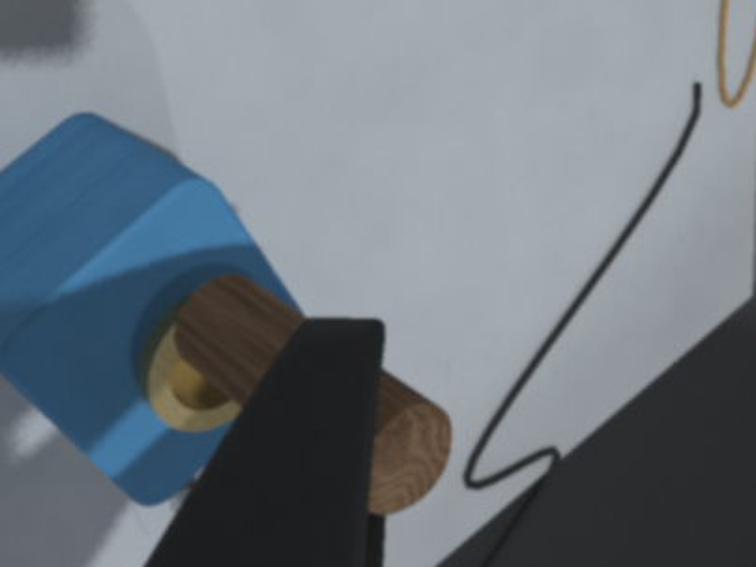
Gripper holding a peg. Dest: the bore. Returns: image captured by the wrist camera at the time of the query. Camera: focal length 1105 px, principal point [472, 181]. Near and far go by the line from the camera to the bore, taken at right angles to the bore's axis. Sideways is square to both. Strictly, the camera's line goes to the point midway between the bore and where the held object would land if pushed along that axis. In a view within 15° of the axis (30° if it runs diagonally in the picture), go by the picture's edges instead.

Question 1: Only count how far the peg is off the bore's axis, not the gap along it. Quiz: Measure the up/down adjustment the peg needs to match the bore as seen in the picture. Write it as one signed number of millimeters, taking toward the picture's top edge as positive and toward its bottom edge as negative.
-5 mm
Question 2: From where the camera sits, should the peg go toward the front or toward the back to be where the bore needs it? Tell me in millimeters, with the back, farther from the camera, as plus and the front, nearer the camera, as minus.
+19 mm
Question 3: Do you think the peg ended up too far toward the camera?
Yes
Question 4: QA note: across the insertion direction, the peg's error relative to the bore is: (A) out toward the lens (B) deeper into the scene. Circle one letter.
A
